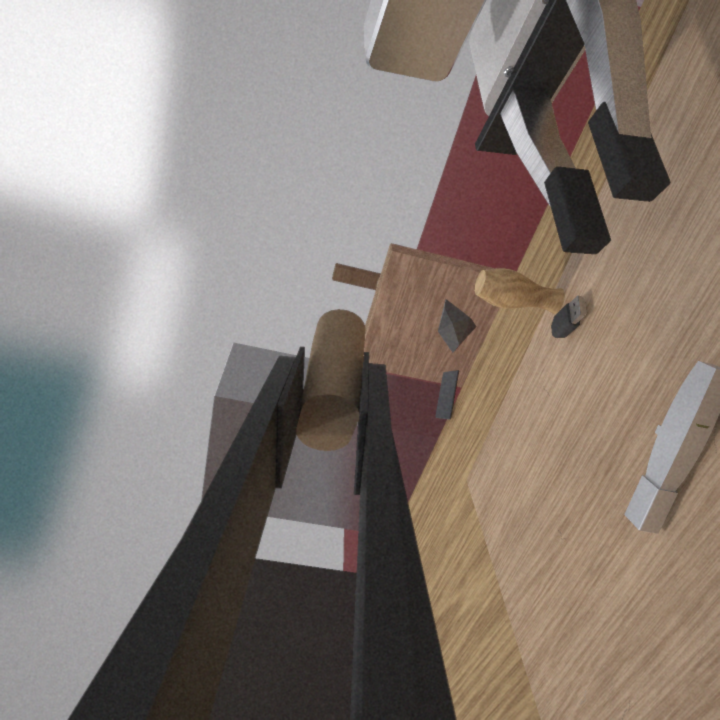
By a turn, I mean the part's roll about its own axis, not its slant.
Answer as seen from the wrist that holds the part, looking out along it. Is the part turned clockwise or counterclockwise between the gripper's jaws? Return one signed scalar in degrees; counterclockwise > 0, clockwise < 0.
-11
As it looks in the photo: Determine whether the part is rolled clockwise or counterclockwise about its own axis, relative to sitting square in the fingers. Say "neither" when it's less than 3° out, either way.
Clockwise
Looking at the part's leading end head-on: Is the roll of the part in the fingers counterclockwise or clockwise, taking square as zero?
Counterclockwise
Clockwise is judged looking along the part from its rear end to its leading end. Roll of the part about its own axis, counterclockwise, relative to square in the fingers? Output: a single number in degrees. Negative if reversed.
-11
